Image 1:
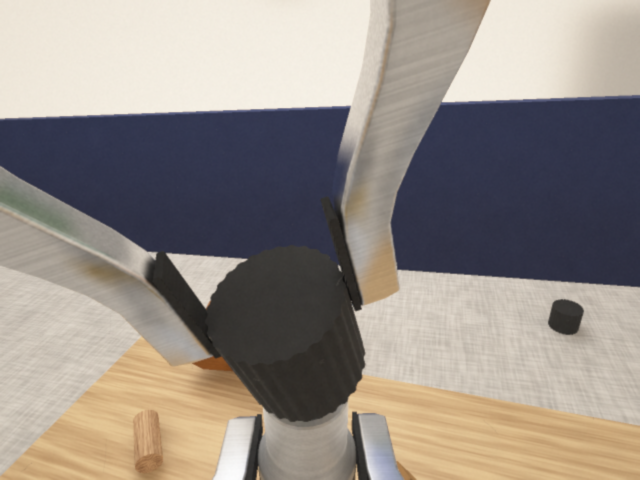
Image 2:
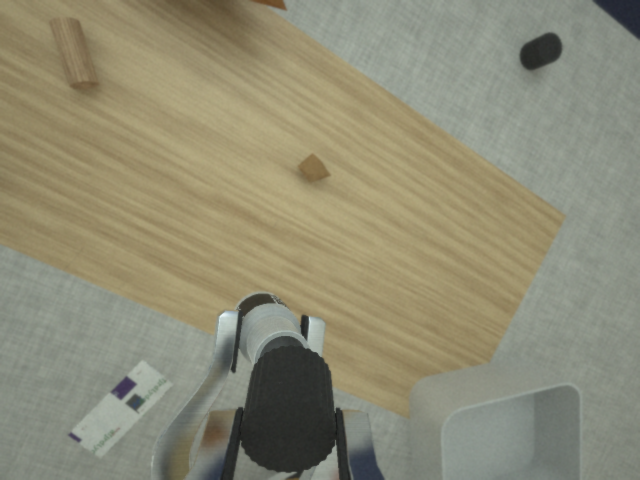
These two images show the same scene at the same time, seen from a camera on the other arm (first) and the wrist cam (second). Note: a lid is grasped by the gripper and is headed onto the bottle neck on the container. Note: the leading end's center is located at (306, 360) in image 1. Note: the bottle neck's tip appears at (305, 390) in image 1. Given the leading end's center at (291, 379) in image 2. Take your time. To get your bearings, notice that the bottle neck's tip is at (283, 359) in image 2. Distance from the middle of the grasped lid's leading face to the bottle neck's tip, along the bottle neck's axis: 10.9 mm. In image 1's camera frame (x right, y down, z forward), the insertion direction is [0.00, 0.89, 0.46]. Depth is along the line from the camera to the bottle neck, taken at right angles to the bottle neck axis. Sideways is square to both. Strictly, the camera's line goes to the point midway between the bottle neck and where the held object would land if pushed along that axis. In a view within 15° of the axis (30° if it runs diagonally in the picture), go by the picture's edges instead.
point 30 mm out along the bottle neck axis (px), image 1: (302, 279)
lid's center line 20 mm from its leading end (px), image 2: (288, 430)
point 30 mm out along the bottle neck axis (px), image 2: (308, 404)
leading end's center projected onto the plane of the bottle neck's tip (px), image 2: (283, 364)
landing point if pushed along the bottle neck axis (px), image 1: (307, 397)
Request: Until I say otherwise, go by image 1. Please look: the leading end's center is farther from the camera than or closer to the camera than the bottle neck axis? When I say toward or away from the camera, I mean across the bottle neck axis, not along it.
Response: closer
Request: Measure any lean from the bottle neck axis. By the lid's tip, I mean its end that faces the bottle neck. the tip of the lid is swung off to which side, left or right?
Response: right
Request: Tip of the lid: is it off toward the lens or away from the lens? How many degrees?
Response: Away from the lens, 16°
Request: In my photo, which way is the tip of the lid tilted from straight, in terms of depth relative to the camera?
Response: Away from the camera
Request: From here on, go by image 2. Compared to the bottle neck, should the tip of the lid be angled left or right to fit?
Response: Left.
